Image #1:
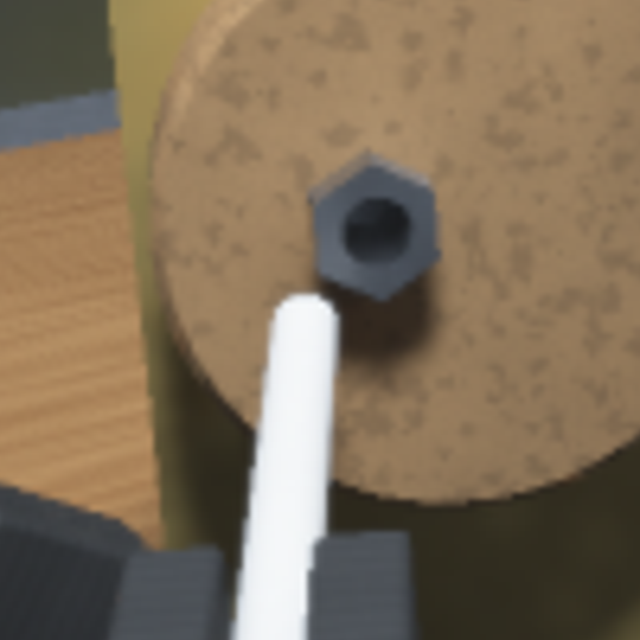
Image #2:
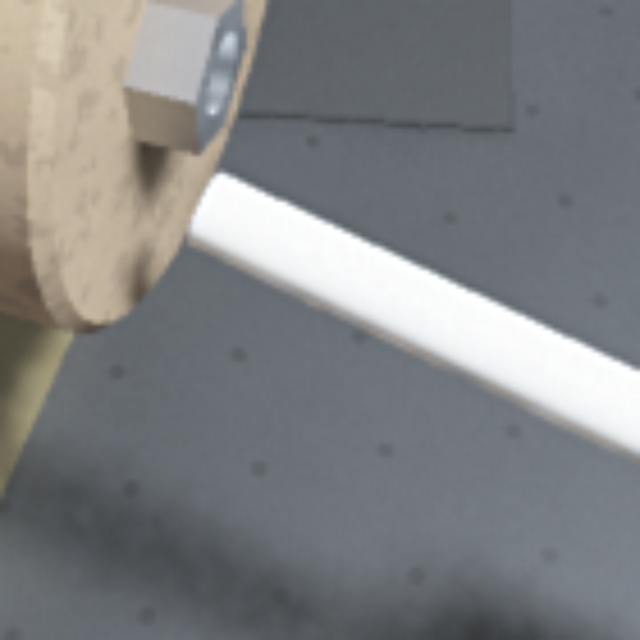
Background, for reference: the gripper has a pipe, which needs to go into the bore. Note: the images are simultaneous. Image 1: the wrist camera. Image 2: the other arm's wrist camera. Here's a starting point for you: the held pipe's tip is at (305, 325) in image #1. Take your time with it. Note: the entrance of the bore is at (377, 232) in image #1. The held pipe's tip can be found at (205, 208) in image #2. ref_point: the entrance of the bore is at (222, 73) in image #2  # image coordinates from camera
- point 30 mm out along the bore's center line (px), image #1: (408, 305)
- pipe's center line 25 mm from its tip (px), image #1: (295, 432)
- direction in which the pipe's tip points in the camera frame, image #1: [-0.09, -0.26, 0.96]
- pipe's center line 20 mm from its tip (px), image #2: (397, 301)
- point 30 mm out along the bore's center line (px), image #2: (538, 150)
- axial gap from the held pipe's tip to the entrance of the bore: 1.0 mm
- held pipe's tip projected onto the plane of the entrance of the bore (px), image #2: (195, 206)
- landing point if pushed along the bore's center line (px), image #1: (304, 322)
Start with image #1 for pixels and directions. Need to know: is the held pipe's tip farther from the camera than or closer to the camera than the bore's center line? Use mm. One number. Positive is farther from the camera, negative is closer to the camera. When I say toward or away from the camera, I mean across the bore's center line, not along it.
7.2
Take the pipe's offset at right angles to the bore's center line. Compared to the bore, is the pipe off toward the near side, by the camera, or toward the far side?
Toward the far side, 7.2 mm.
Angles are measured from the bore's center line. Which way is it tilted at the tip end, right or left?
right
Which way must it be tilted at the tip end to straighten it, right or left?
left
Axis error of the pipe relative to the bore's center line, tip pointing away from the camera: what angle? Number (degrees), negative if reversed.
-6.6
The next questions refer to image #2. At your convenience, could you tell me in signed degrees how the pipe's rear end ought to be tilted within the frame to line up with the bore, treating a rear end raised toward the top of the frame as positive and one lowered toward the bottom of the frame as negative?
+10.6°
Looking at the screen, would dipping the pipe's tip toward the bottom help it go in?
Yes
